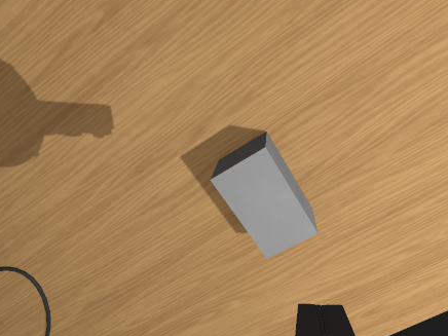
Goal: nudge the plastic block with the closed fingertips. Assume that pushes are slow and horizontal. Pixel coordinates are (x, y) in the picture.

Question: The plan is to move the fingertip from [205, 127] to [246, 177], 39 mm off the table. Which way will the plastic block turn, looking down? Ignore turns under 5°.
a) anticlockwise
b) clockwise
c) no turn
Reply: c
